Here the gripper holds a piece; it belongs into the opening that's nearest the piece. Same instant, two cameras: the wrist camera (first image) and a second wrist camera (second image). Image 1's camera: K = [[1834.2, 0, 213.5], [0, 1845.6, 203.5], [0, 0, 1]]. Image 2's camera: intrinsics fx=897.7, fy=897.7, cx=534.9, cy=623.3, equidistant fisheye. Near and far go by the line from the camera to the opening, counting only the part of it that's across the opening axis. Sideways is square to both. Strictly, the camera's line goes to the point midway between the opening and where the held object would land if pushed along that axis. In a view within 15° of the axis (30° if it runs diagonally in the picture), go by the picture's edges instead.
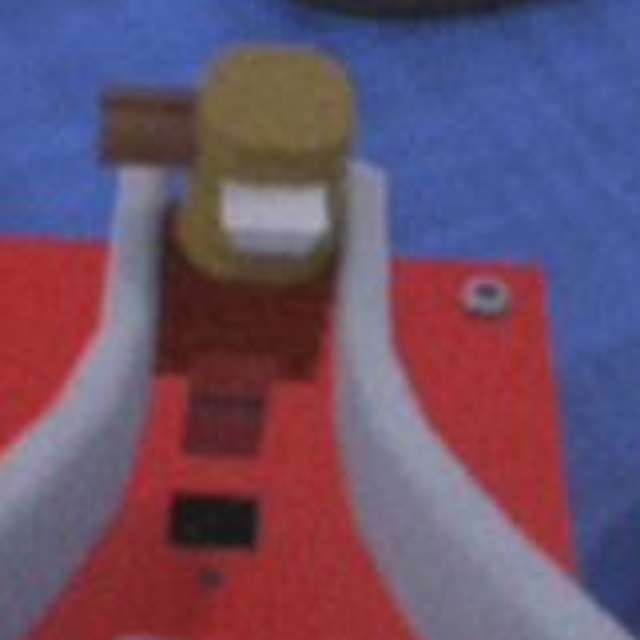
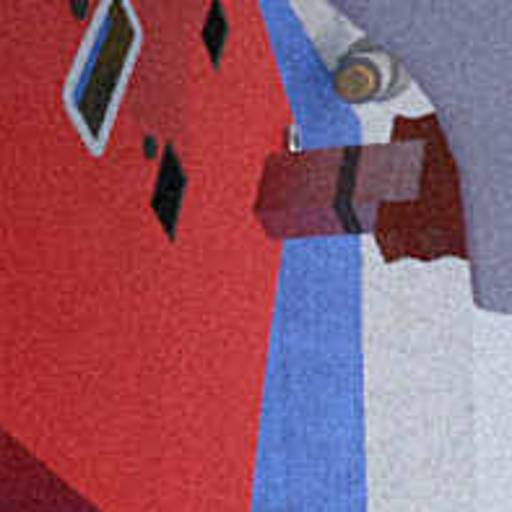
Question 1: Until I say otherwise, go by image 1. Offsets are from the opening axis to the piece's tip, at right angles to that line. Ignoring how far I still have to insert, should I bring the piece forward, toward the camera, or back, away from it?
I should bring it forward.

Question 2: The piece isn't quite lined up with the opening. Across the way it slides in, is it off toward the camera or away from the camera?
away

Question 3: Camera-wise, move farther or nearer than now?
Nearer

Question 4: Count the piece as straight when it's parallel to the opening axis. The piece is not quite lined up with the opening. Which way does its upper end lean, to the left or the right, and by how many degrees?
To the right, 4°

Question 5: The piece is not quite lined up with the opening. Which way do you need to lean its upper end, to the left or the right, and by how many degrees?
To the left, 4°

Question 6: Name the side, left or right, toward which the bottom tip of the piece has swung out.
left

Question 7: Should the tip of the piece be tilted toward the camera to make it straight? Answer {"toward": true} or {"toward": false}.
{"toward": true}

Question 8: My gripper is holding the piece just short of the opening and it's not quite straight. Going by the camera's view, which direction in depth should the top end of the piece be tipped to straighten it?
Away from the camera

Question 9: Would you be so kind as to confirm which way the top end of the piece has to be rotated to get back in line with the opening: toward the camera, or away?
Away
